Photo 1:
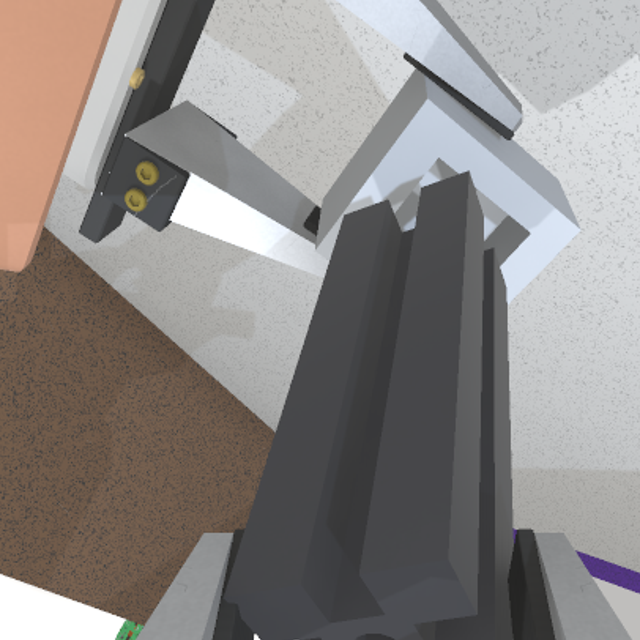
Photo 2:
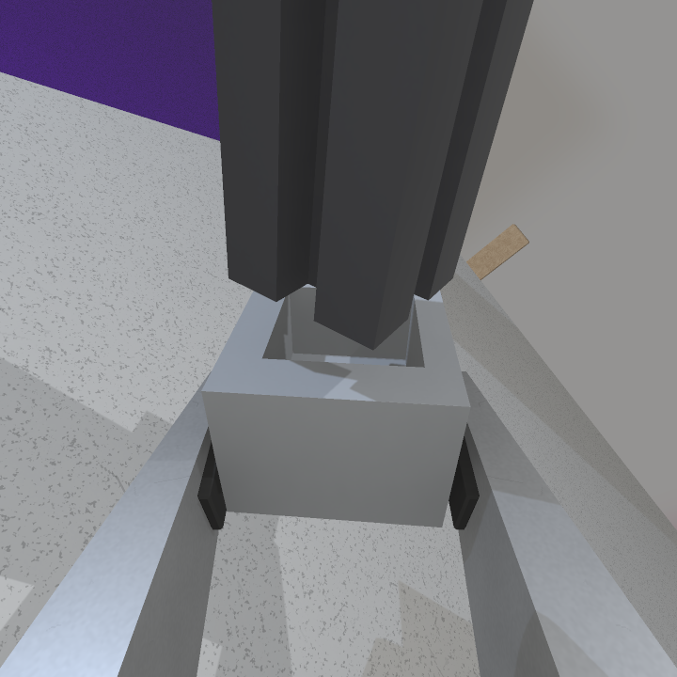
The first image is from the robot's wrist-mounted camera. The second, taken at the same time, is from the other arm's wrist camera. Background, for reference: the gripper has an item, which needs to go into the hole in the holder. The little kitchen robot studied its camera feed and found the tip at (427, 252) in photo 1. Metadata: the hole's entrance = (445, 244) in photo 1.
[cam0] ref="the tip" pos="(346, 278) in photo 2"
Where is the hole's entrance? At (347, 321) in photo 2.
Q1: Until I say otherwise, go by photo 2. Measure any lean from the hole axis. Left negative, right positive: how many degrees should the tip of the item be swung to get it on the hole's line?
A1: 5°

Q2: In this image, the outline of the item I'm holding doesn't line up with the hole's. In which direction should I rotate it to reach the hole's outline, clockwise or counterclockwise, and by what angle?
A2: Counterclockwise, 31°.

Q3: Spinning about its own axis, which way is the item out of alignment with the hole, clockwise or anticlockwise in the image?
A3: It's out clockwise.

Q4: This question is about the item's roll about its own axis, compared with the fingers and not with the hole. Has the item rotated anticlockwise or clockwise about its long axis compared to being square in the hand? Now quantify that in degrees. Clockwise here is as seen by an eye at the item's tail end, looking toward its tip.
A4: Anticlockwise, 22°

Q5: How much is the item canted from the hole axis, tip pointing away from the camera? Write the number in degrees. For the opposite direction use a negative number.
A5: 4

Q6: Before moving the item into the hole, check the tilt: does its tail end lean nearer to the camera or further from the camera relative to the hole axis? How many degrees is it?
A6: Nearer, 4°

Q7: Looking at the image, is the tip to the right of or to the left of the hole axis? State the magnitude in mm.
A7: 0 mm

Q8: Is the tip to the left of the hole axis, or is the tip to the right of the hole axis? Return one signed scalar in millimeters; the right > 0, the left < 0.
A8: 0

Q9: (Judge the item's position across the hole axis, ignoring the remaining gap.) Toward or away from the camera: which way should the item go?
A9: Away from the camera

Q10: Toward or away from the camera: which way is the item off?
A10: Toward the camera

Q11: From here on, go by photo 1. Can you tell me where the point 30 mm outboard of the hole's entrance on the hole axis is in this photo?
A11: (453, 304)

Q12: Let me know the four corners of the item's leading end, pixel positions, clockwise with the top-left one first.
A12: (344, 214), (469, 170), (506, 287), (392, 321)

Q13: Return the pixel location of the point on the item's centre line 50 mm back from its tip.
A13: (411, 381)

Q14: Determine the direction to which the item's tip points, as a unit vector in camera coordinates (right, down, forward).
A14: [0.10, -0.71, 0.70]

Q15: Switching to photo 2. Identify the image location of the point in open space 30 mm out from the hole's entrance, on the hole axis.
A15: (351, 175)

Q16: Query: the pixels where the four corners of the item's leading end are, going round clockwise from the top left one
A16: (228, 278), (328, 230), (453, 278), (373, 350)

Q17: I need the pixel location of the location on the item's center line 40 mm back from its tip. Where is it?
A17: (380, 9)

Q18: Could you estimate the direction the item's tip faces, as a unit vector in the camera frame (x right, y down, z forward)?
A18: [-0.10, 0.79, 0.60]

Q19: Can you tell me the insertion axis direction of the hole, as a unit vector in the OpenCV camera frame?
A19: [-0.01, 0.84, 0.55]

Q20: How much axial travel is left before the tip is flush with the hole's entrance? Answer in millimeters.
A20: 13 mm

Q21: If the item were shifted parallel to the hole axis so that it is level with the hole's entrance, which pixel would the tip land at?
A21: (345, 338)

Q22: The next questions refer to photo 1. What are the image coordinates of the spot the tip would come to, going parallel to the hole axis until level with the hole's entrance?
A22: (425, 228)
